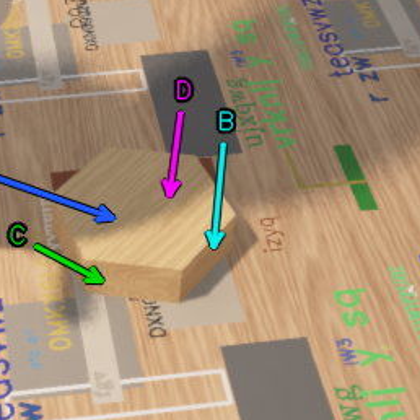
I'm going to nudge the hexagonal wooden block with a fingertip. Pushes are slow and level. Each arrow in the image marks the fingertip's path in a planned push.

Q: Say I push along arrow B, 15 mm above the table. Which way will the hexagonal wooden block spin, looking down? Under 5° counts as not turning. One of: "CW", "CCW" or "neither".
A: CW
